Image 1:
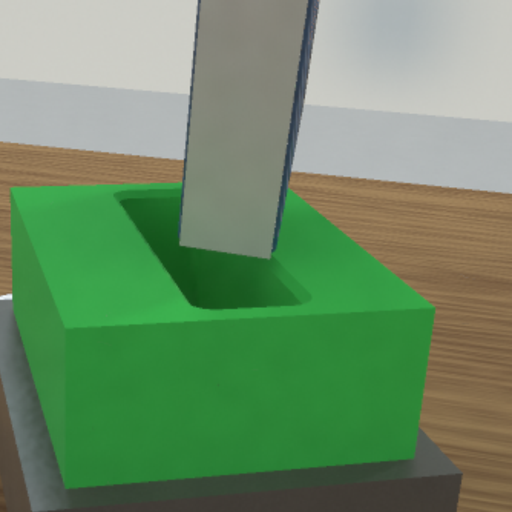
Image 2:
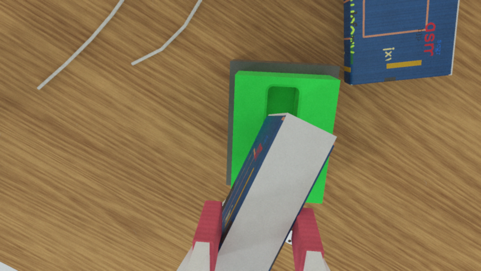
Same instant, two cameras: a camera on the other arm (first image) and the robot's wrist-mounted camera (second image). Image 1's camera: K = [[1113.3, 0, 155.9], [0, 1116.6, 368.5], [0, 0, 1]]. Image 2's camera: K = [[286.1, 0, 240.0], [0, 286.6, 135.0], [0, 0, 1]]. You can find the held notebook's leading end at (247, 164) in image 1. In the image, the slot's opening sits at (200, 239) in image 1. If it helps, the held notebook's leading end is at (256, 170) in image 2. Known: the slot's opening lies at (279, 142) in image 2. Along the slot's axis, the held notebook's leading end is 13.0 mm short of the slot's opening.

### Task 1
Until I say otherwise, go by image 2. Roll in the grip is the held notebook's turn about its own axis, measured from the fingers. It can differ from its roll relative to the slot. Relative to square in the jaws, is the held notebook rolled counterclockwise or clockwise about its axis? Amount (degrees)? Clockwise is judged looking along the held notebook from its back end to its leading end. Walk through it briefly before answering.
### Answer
Across its leading end, its midline runs from (244, 164) to (268, 176)
Square in the fingers, that would run from (242, 169) to (269, 171)
So it's rolled about 22° clockwise
Final answer: 22° clockwise

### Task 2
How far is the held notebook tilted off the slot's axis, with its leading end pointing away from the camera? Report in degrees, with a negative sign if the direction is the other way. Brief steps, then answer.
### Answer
If it were straight, the held notebook would be seen about 24° from end-on
It's seen about 11° from end-on
Its back end leans 24 - 11 = 13° towards the camera, so its leading end points away from the camera
Final answer: 13

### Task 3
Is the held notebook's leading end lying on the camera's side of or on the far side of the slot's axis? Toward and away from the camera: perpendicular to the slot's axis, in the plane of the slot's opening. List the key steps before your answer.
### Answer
Image 2: leading end at (256, 170), slot at (279, 142)
Image 1: leading end at (247, 164), slot at (200, 239)
Let g be the gap along the axis, d the offset away from image 2's camera, and s the offset to the right in image 2
s ≈ -19.8 mm
In image 2 it looks 18.5 mm out along the axis: 0.33 g + 0.94 d + 0.12 s = 18.5
In image 1 it looks 19.7 mm out along the axis: 0.95 g + 0.28 d - 0.12 s = 19.7
Solving: g = 13.0 mm, d = 17.6 mm
Final answer: far side

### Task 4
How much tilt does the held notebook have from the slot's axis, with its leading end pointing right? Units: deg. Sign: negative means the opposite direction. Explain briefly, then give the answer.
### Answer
Leading end at (256, 170)
50 mm back along its center line: (257, 186)
If it were straight, that would be at (254, 204)
The difference has a component of 4.2 px right
At about 1.62 px/mm, that's 4.2 / 1.62 = 2.6 mm
Its back end leans asin(2.6 / 50) = 3° that way, so its leading end points left
Final answer: -3

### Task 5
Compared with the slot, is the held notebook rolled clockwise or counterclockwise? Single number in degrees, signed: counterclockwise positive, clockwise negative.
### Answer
-23

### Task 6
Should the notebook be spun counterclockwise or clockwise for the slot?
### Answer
Counterclockwise
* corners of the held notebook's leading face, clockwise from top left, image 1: (228, 91), (301, 101), (270, 258), (179, 244)
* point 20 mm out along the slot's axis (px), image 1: (204, 158)
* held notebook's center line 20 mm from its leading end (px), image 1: (256, 92)
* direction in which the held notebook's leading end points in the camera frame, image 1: [-0.06, 0.79, 0.61]
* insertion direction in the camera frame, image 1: [-0.03, 0.91, 0.41]
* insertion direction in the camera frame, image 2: [0.07, -0.30, 0.95]
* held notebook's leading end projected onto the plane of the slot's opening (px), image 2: (256, 164)
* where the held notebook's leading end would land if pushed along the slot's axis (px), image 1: (244, 213)
